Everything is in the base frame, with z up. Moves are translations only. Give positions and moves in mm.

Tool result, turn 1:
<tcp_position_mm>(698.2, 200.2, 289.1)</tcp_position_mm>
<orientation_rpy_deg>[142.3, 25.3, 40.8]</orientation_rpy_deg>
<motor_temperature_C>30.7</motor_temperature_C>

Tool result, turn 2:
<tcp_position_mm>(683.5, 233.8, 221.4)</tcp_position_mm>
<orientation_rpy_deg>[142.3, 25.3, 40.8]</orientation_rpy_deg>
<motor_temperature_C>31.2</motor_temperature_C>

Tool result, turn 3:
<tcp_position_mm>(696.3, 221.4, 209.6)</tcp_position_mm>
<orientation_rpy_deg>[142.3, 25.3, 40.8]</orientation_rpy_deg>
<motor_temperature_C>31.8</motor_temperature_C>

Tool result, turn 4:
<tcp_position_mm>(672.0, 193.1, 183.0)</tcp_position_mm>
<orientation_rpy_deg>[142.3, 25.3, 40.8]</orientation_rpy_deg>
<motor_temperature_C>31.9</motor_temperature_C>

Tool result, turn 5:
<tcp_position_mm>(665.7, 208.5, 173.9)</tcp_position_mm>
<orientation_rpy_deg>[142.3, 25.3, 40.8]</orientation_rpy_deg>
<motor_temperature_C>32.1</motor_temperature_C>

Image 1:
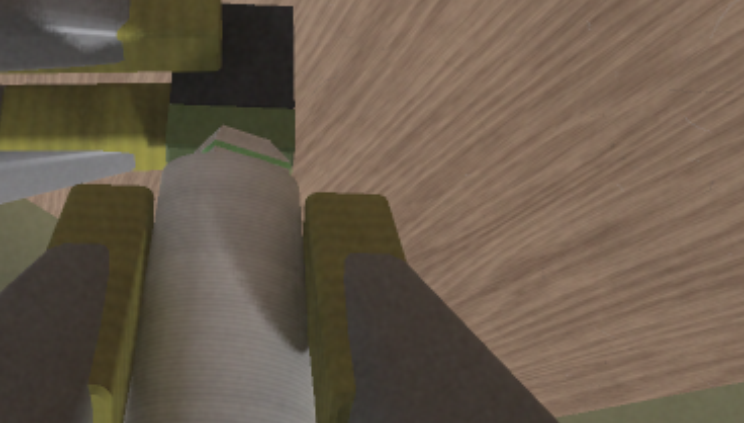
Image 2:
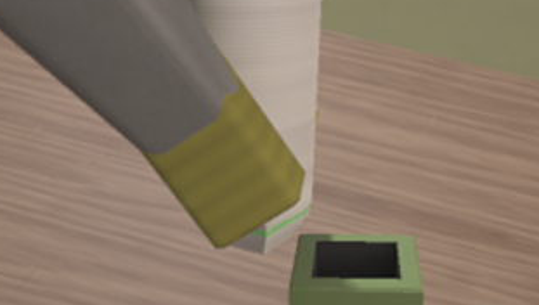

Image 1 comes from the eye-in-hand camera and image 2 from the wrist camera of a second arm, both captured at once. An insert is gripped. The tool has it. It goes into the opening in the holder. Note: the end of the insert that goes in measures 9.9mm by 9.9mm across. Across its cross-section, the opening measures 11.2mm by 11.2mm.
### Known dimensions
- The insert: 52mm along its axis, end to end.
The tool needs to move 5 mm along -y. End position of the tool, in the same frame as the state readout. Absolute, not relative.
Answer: (665.7, 203.5, 173.9)

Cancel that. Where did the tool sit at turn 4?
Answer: (672.0, 193.1, 183.0)
